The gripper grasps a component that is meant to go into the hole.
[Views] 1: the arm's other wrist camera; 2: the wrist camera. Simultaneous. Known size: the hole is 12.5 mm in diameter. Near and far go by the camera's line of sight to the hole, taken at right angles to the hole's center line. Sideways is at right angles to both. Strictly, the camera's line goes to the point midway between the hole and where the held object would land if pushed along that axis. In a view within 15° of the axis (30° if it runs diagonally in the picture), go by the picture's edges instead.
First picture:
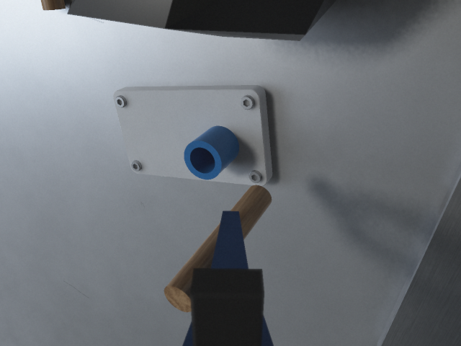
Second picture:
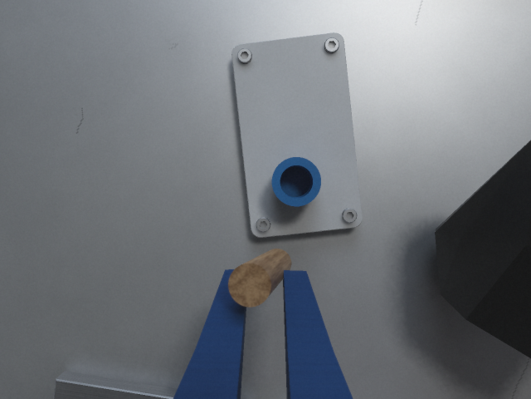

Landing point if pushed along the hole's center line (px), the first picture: (265, 188)
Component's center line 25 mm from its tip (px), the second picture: (267, 270)
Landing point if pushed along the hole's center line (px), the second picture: (277, 260)
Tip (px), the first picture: (259, 196)
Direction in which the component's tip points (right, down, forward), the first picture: [0.48, -0.51, 0.71]
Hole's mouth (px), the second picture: (296, 181)
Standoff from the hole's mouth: 7.2 mm
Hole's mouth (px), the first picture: (202, 160)
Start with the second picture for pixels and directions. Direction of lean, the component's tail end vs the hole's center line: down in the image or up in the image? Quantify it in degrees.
4 deg up
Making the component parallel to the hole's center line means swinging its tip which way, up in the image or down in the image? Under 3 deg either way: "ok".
Up
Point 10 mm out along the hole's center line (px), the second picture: (297, 181)
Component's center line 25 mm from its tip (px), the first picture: (229, 234)
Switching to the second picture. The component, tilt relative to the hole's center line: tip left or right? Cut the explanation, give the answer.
Right
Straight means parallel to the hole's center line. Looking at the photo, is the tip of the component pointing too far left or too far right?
It's pointing too far right.
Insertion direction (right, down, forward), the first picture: [0.42, -0.43, 0.80]
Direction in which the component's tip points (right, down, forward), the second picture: [0.14, 0.04, 0.99]
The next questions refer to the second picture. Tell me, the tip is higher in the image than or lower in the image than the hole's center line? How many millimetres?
29.9 mm lower
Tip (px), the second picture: (276, 263)
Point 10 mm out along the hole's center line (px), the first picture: (190, 170)
